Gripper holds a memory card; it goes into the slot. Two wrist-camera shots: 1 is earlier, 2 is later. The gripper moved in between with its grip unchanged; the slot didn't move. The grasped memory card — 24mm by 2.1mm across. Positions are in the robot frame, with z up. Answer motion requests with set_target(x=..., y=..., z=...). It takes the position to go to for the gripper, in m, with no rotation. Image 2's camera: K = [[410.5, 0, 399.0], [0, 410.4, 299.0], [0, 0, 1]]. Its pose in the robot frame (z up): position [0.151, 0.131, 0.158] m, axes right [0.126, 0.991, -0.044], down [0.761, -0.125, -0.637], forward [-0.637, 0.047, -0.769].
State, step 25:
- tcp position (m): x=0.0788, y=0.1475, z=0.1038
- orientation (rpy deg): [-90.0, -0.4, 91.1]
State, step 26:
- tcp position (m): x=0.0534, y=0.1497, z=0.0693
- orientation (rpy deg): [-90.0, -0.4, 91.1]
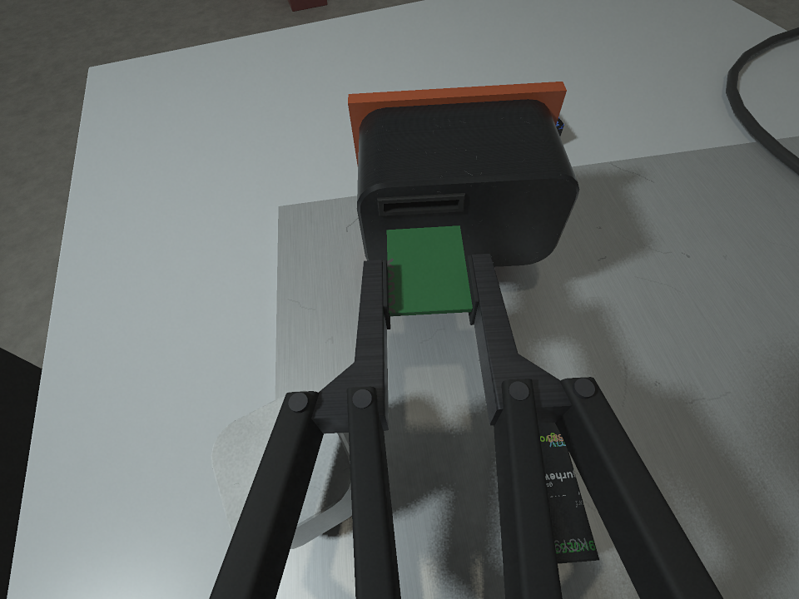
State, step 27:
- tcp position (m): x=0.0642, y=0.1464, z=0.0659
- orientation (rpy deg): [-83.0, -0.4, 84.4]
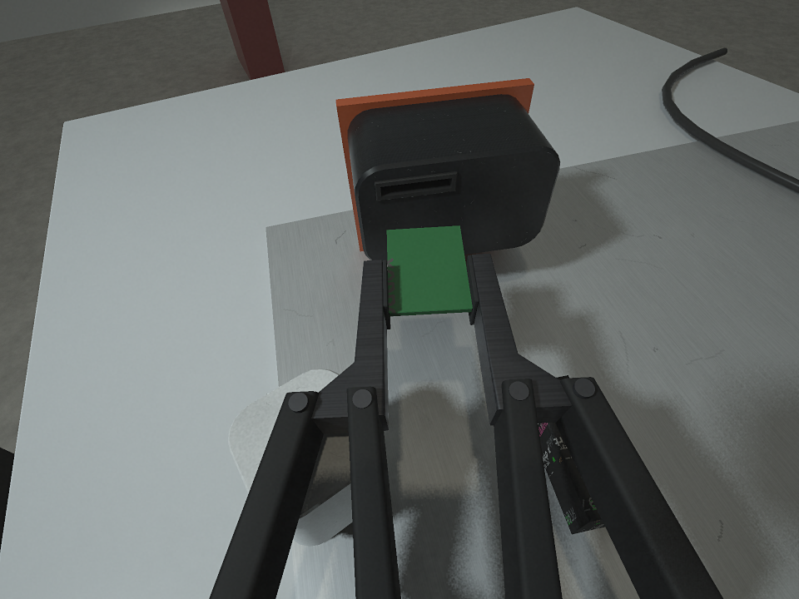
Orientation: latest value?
[-83.0, -0.4, 84.4]
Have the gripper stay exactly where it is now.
set_target(x=0.0642, y=0.1464, z=0.0659)
